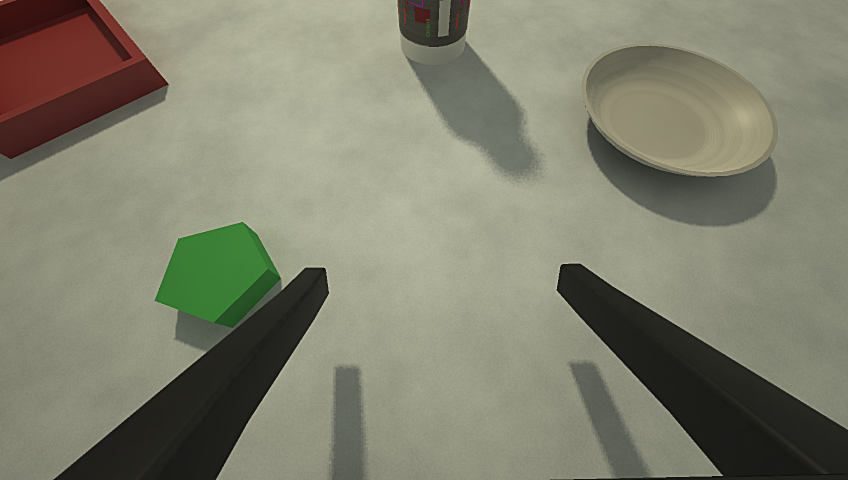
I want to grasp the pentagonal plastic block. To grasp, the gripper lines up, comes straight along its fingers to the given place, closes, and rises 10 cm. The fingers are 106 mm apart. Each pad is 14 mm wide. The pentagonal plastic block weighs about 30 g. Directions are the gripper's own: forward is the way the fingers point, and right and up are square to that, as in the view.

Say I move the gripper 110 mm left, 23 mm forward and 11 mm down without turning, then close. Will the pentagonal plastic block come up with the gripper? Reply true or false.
true
